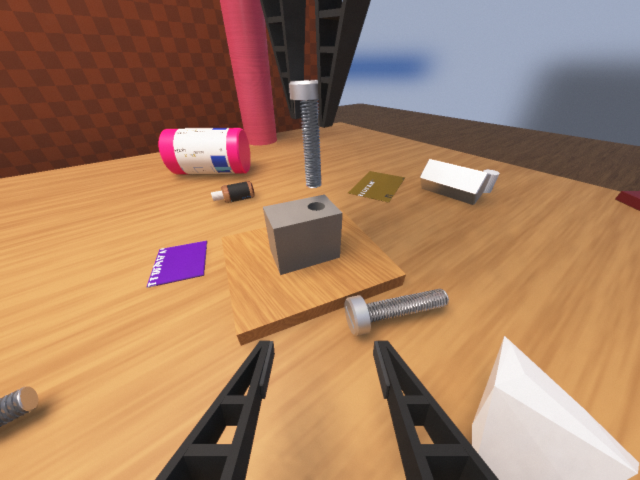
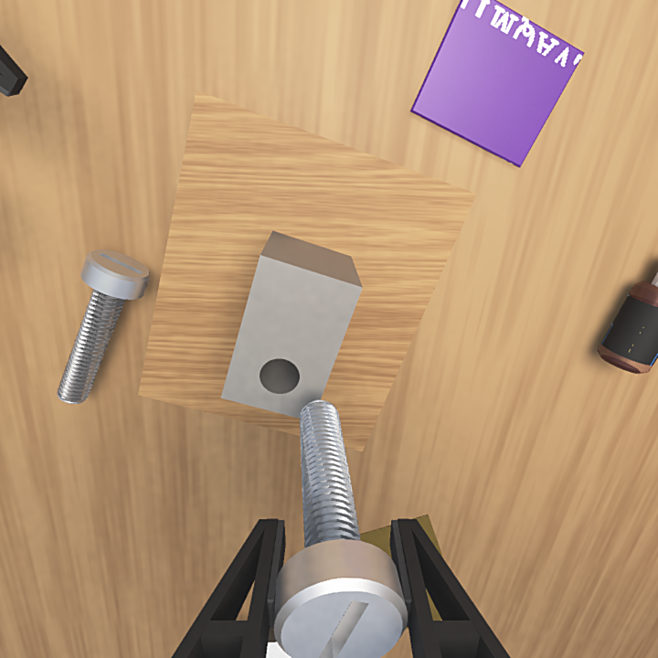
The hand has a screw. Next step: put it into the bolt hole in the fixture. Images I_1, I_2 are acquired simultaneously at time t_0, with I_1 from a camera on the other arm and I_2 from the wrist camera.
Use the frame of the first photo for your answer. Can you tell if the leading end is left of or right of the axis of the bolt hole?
left
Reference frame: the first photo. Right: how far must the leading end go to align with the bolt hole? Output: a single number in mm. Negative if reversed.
1.4
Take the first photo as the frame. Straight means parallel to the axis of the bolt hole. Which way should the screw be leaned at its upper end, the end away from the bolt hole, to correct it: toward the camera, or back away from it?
Toward the camera
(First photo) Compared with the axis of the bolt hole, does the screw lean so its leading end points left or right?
right
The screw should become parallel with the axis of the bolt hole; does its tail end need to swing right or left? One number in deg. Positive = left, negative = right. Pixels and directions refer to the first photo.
-1.7
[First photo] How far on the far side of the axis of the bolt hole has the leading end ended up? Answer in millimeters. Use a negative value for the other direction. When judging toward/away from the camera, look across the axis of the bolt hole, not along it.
14.8
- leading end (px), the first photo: (313, 185)
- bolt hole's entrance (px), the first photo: (316, 206)
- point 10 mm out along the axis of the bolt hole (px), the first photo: (316, 193)
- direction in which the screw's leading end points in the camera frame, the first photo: [0.04, 0.82, 0.58]
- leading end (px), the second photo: (319, 415)
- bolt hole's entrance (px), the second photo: (279, 376)
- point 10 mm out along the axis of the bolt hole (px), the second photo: (277, 392)
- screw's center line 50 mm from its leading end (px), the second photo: (334, 557)
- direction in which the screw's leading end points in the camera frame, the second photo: [-0.08, -0.39, 0.92]
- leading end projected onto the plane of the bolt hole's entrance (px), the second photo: (318, 399)
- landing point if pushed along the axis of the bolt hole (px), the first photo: (314, 196)
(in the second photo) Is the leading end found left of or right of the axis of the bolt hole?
right
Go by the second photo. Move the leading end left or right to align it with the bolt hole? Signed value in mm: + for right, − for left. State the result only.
-12.9
